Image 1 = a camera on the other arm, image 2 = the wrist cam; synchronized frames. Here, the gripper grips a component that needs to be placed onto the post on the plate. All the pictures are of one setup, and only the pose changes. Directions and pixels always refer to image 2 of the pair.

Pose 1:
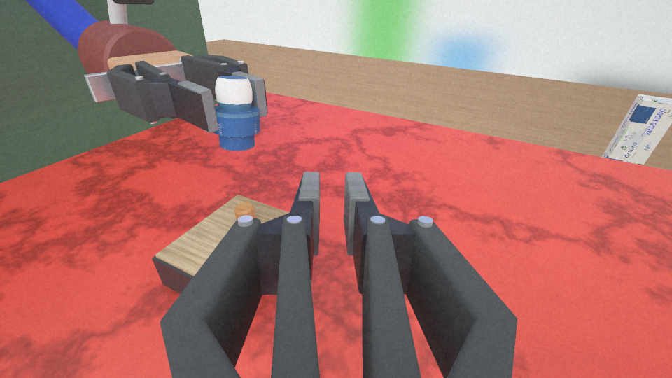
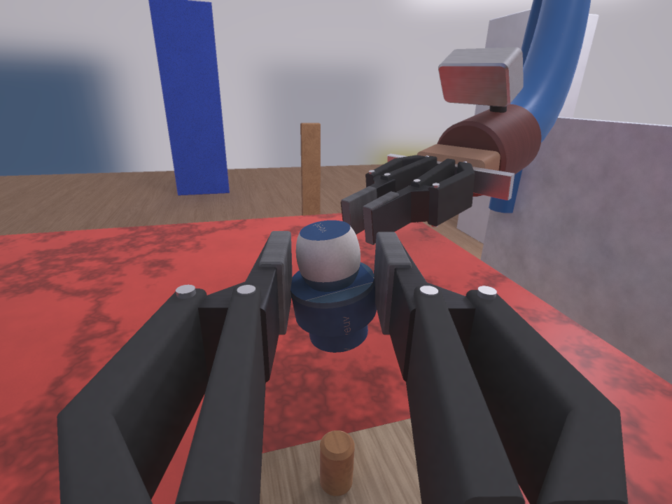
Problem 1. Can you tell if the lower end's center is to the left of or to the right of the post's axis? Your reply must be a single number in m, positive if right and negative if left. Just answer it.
-0.0007

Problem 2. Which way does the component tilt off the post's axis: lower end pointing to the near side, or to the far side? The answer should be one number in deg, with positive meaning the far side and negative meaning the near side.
3

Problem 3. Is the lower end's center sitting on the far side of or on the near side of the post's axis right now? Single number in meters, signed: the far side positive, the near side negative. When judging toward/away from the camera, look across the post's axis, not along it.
0.0046

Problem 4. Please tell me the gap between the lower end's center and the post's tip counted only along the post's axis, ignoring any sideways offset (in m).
0.0569

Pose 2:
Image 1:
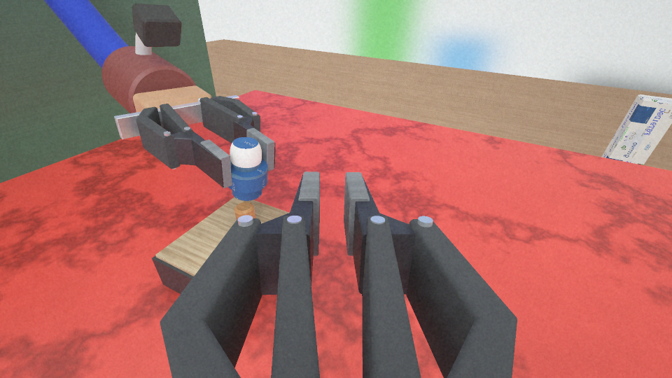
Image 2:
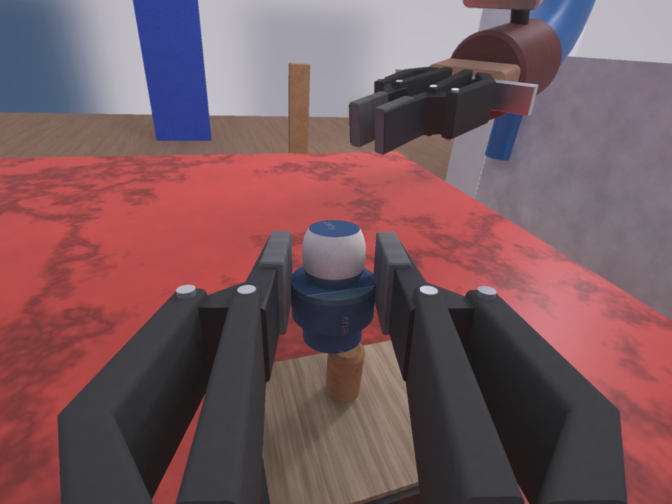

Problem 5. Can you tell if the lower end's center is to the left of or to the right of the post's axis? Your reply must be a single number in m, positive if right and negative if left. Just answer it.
-0.0065

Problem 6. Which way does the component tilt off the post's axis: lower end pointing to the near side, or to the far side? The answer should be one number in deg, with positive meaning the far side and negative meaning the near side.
-6

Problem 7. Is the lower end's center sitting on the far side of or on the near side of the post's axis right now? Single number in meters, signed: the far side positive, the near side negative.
-0.0038

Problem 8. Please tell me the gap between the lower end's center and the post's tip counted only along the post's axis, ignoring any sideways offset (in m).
0.0095

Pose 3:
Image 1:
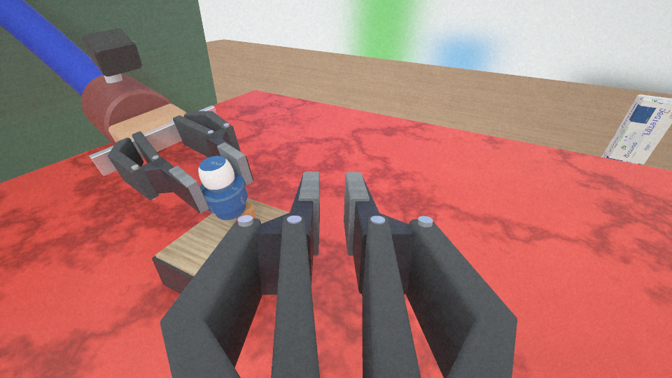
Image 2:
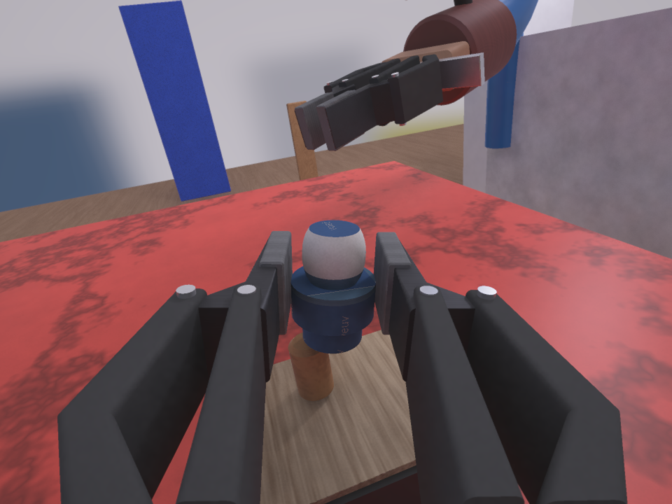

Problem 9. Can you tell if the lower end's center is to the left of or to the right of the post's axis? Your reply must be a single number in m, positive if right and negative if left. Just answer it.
0.0108

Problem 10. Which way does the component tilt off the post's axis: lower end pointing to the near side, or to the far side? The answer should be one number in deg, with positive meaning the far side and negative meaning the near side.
-1

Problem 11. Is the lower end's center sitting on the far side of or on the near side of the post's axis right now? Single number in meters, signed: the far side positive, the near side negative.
-0.0027

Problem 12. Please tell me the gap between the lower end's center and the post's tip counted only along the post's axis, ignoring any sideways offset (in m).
0.0020

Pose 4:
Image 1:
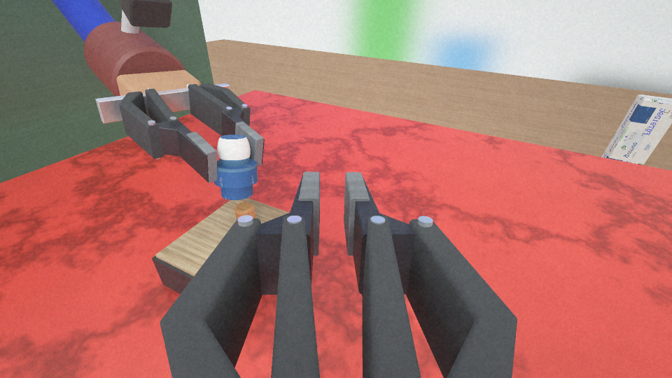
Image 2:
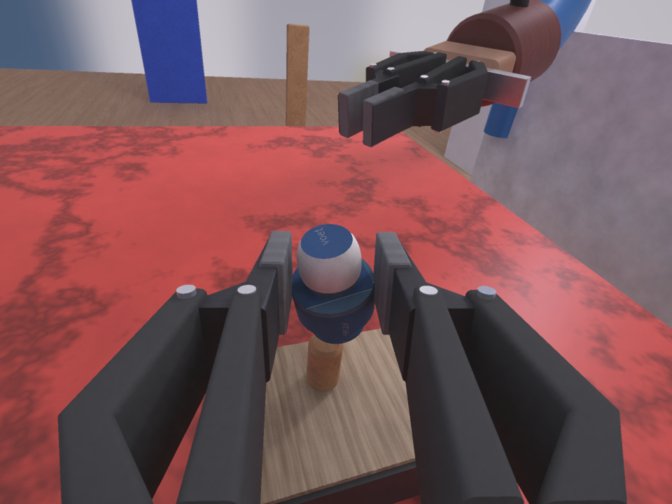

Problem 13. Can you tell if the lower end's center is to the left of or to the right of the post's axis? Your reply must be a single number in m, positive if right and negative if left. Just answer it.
0.0039

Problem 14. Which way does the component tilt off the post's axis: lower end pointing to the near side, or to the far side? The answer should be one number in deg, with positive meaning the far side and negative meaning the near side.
9

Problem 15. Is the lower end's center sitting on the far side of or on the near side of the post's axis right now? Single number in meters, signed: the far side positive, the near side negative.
0.0005

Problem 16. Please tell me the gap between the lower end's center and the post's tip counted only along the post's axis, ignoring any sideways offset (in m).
0.0137
